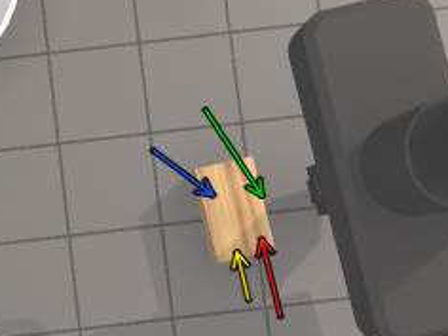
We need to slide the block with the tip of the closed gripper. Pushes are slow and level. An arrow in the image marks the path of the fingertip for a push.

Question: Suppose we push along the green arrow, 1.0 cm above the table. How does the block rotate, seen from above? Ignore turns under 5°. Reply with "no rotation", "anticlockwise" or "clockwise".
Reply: clockwise
